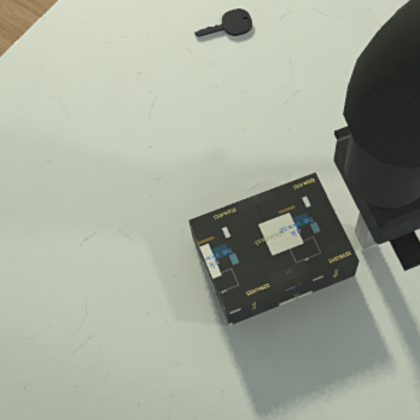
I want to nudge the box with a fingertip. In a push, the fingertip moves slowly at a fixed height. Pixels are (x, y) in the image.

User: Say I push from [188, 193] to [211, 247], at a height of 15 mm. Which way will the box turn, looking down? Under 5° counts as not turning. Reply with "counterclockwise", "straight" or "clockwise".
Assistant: counterclockwise
